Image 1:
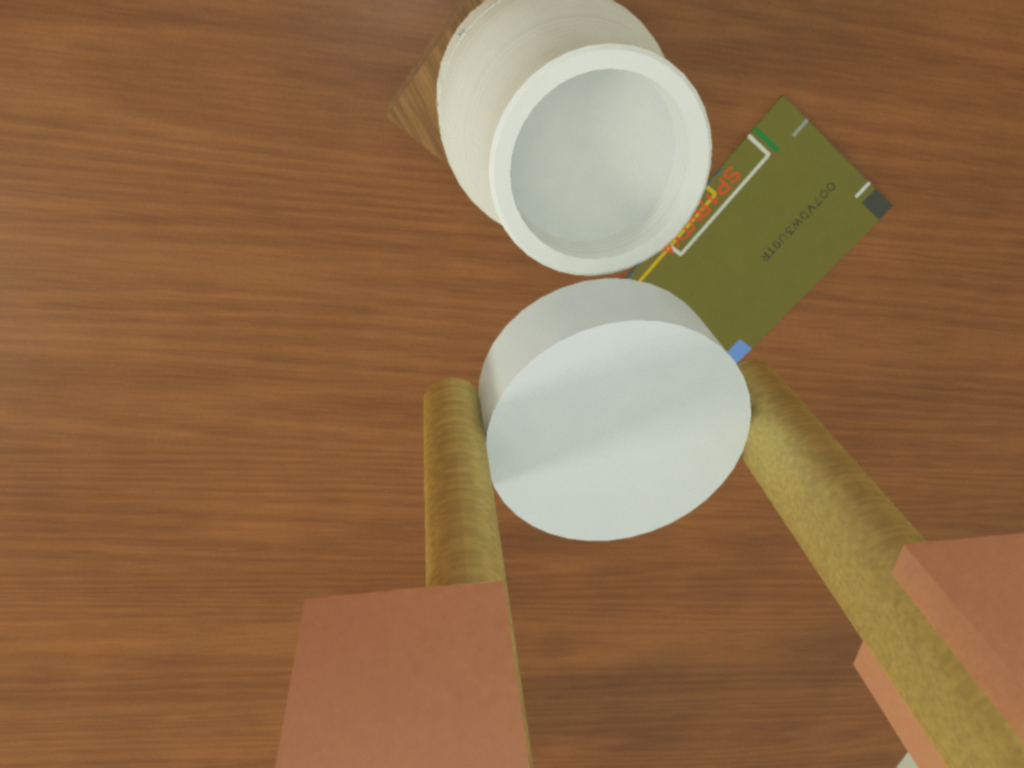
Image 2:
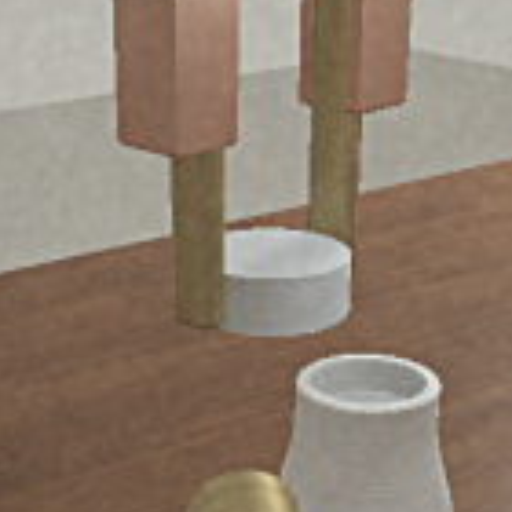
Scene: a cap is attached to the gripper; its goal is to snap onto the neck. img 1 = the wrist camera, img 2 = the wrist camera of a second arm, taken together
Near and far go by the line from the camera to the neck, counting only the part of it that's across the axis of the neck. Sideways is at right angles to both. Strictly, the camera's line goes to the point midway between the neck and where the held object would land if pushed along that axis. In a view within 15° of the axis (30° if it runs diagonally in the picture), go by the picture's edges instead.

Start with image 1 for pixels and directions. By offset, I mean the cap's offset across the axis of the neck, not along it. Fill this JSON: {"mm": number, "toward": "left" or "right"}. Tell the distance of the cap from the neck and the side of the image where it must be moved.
{"mm": 17.9, "toward": "right"}
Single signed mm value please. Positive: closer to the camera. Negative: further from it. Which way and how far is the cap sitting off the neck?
-28.2
